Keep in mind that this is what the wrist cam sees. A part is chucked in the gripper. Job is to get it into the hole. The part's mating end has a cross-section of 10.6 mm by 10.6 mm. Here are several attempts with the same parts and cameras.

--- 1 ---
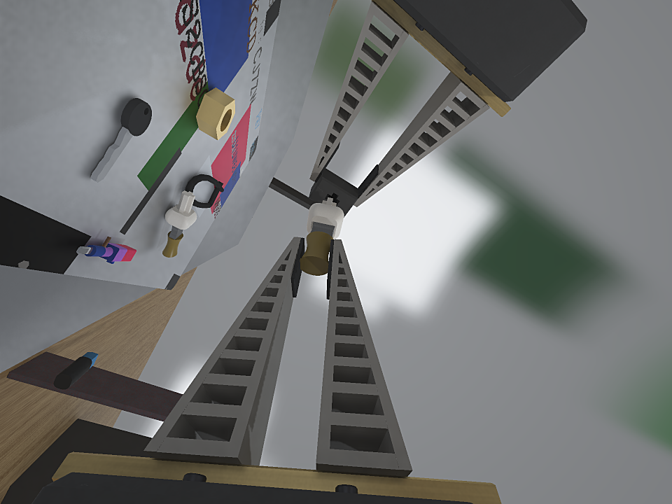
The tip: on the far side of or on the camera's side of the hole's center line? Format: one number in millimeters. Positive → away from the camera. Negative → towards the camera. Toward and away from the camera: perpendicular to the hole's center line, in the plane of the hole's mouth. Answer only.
-1
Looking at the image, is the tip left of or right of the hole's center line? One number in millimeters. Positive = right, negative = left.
-2
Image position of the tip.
(329, 203)
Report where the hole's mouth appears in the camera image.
(332, 199)
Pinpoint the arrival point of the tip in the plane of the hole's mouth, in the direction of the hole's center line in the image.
(330, 198)
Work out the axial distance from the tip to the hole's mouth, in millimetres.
10 mm

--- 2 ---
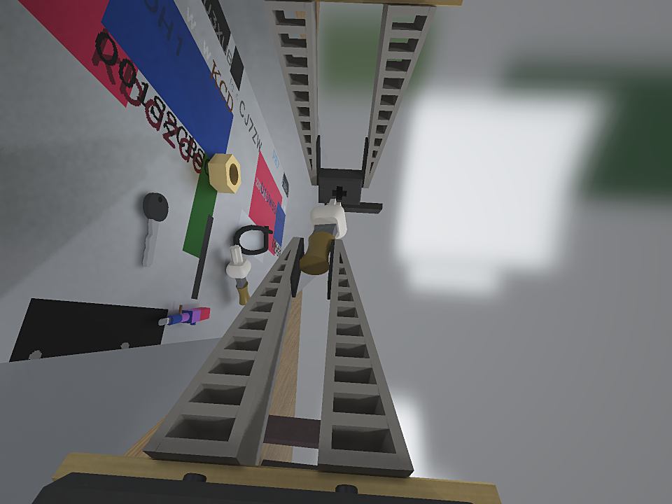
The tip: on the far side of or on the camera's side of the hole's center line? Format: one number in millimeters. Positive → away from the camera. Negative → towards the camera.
+5
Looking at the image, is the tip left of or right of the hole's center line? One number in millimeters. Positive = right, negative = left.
-3
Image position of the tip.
(334, 204)
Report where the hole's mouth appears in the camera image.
(339, 193)
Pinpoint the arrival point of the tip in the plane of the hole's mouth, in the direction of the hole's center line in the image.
(334, 199)
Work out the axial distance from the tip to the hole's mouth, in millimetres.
10 mm

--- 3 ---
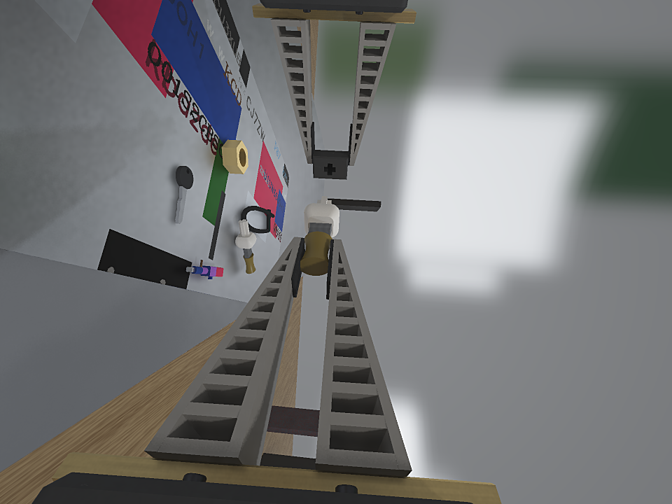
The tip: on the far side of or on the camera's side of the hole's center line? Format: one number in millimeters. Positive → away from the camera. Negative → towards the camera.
0
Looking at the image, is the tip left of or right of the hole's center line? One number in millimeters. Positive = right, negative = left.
0
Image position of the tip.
(324, 202)
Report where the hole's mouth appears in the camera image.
(329, 169)
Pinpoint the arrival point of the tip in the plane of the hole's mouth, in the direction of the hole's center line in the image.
(329, 169)
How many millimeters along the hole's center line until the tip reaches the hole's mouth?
Unclear from this far: roughly 57 to 85 mm. A closer look would help.

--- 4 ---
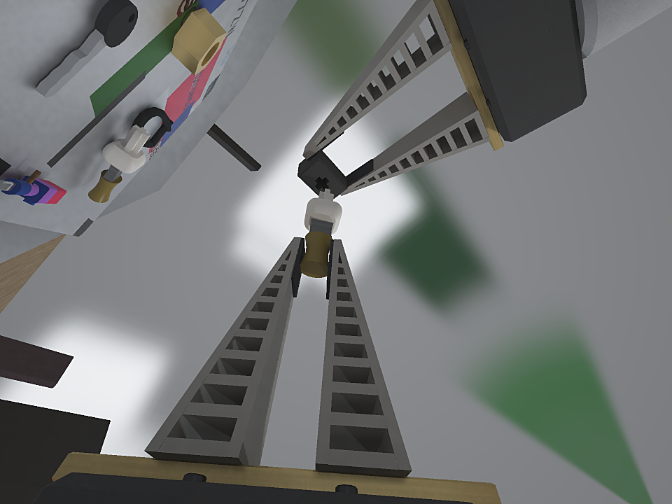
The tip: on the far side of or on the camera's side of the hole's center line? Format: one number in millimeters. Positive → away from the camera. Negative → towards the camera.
+4
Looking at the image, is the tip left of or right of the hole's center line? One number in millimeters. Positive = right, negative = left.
+3
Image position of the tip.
(326, 194)
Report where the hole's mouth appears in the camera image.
(321, 183)
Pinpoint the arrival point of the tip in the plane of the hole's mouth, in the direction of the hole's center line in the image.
(326, 187)
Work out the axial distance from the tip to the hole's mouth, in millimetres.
10 mm

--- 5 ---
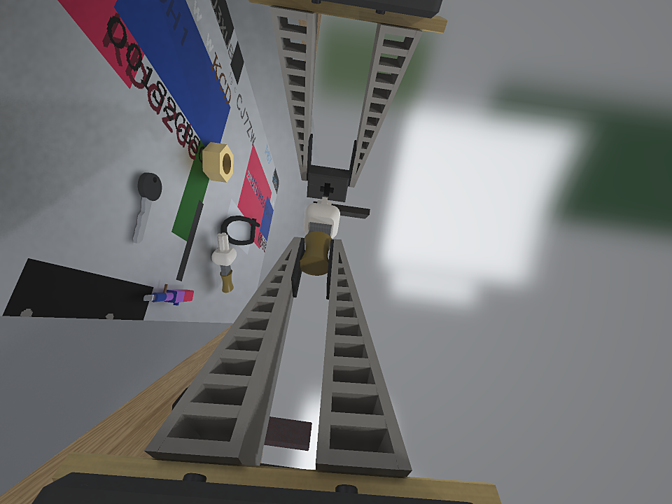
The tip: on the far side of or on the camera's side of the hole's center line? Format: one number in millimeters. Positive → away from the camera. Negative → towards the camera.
0
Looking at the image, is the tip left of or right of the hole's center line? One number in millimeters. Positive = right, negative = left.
0
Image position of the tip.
(324, 203)
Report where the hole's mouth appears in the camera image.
(326, 189)
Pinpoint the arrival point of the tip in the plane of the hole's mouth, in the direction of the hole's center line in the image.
(326, 189)
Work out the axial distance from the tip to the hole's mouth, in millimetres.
25 mm

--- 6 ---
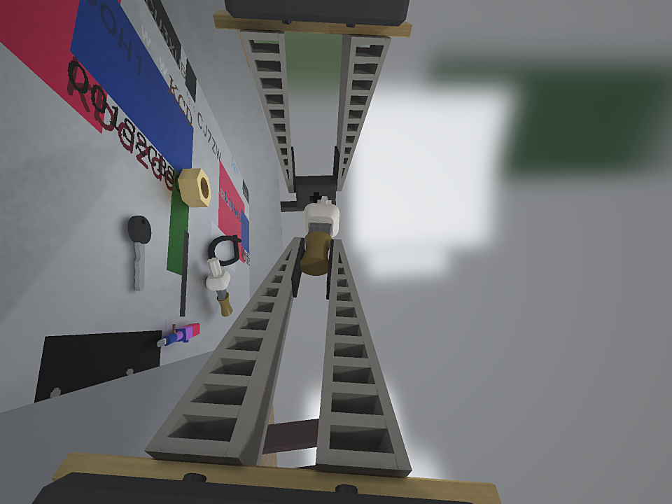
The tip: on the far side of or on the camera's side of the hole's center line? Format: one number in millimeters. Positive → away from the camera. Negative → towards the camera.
-7
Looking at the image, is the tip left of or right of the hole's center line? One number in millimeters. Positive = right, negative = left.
+6
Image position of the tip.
(324, 202)
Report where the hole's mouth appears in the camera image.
(316, 198)
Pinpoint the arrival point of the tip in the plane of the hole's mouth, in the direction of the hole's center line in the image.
(320, 189)
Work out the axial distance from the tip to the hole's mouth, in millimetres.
24 mm
